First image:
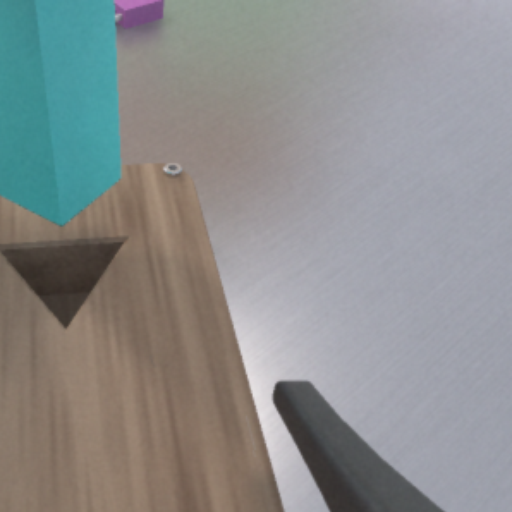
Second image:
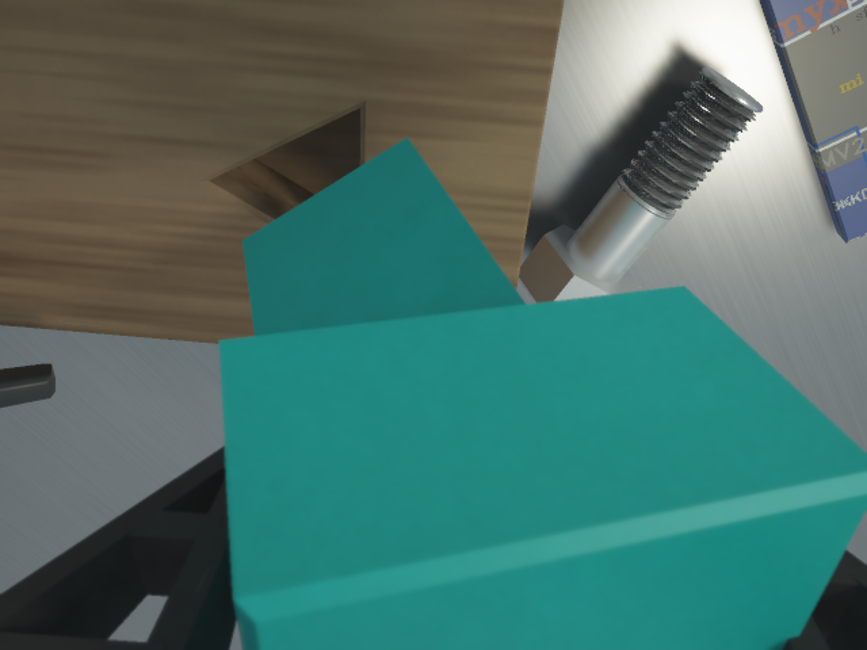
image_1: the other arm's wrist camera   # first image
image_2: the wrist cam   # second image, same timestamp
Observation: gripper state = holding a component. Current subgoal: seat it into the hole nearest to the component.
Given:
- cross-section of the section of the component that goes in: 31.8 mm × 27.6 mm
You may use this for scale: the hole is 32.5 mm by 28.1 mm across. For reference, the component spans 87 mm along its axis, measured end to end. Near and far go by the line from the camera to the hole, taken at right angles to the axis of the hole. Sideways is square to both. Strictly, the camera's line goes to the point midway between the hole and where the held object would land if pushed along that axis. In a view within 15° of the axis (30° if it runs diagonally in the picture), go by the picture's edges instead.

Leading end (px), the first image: (59, 202)
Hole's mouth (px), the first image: (62, 268)
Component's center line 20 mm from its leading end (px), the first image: (48, 105)
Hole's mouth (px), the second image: (308, 191)
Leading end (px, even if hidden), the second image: (351, 227)
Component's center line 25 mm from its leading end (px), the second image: (382, 303)
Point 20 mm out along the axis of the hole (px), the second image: (285, 244)
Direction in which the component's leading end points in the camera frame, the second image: [-0.27, -0.54, 0.80]
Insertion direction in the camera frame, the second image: [0.05, -0.58, 0.81]
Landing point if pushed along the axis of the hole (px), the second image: (360, 198)
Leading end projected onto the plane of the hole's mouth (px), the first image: (62, 241)

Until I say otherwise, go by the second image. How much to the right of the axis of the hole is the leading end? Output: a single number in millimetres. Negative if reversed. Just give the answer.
+9

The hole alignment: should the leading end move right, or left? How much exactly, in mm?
Left, 9 mm

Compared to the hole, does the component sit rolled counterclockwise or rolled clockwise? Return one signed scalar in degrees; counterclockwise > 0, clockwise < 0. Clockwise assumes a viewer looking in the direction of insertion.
+2

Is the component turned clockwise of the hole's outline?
No.

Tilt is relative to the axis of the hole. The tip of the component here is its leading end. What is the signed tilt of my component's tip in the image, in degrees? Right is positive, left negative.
-16°

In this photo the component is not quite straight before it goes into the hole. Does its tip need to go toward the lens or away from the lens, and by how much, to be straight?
Toward the lens, 8°

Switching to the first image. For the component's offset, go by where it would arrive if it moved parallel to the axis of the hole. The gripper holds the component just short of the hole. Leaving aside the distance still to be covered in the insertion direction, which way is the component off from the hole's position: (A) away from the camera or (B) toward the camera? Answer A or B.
A

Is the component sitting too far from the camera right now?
Yes

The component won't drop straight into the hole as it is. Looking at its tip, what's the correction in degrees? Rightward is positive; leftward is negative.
-2°

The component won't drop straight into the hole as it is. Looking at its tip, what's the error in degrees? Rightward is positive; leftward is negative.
+2°
